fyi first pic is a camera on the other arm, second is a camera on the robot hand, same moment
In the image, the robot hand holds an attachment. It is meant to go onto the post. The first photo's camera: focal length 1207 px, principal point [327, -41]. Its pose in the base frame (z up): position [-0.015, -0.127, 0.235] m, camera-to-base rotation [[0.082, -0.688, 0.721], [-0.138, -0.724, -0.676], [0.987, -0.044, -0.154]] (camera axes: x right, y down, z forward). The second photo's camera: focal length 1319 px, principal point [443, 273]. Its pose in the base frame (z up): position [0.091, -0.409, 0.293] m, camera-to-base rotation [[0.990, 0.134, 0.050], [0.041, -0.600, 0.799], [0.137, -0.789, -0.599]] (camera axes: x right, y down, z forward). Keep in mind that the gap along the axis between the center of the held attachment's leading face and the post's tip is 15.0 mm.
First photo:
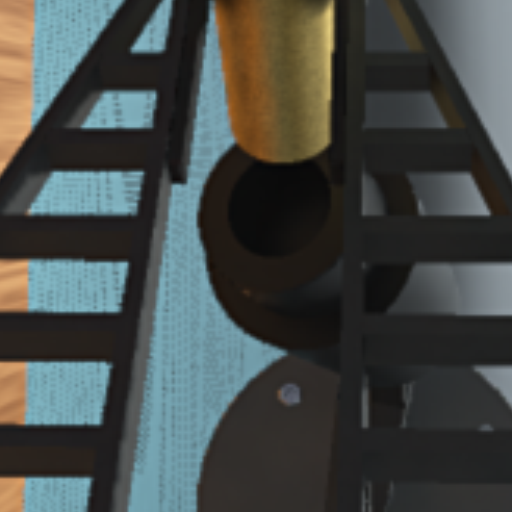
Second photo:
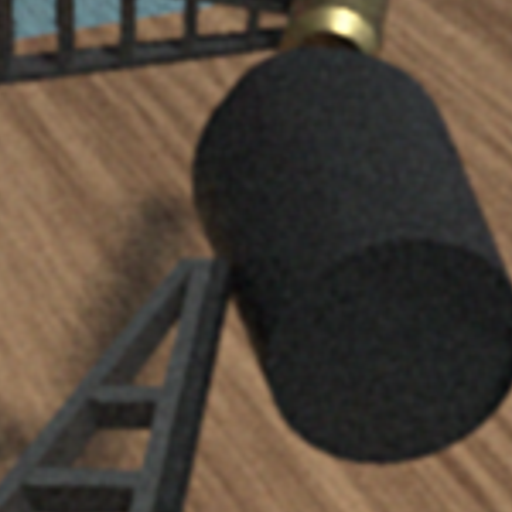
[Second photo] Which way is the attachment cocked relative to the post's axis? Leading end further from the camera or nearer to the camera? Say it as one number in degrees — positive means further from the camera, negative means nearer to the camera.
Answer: 17
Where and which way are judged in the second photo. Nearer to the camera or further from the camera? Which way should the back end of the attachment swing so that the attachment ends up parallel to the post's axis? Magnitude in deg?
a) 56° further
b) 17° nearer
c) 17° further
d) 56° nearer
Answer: c
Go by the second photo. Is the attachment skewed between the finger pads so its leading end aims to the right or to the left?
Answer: left
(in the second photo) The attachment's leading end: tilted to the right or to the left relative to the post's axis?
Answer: left
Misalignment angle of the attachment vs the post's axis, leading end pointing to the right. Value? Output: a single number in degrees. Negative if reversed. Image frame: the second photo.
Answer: -14
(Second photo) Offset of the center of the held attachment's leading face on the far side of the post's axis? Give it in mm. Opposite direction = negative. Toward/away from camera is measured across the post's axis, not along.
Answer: 2
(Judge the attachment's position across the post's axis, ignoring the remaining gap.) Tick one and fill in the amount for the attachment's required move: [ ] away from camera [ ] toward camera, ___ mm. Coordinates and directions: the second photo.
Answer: Toward camera, 2 mm
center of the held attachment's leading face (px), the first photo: [278, 203]
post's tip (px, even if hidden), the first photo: [285, 127]
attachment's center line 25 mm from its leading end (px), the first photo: [334, 258]
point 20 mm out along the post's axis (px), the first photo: [293, 218]
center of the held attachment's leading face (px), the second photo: [307, 133]
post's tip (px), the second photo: [329, 59]
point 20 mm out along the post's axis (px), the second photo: [311, 147]
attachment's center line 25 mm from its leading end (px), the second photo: [342, 218]
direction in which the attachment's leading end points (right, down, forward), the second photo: [-0.25, -0.48, 0.84]
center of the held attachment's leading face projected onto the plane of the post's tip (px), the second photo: [321, 68]
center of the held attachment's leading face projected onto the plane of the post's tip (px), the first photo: [272, 134]
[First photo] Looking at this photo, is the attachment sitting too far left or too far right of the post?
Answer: It's sitting too far left.
